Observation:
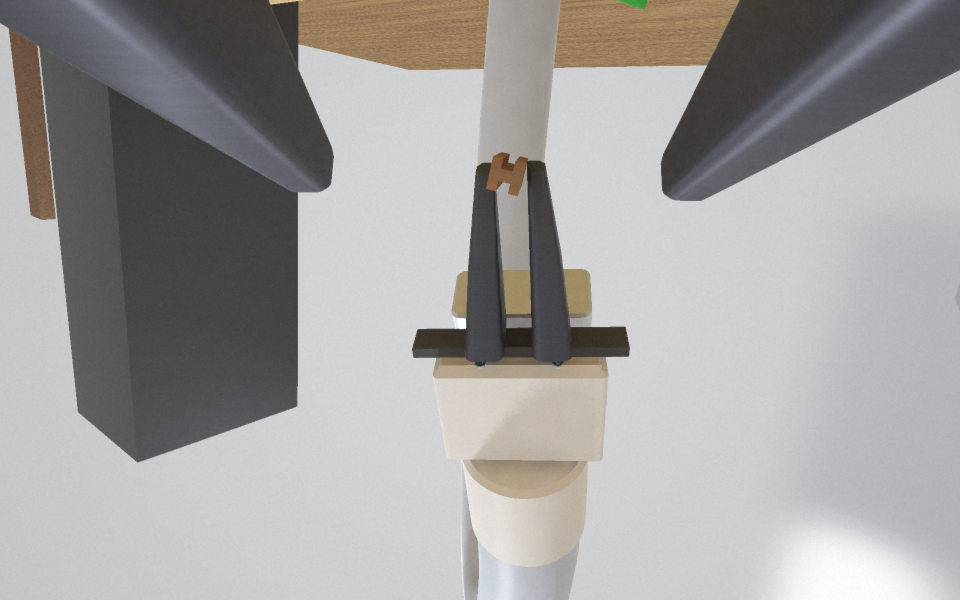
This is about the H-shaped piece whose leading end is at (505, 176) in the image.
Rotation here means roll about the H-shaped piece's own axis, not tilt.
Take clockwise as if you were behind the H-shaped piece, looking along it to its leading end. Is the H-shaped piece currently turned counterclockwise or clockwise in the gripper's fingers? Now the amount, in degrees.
Counterclockwise, 15 deg

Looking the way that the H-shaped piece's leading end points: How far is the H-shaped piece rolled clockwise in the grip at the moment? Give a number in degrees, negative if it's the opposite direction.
-15

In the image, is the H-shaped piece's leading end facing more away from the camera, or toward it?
Toward

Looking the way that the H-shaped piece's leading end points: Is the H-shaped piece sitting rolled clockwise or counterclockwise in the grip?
Counterclockwise

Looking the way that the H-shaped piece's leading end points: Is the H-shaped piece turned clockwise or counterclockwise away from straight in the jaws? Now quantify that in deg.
Counterclockwise, 15 deg
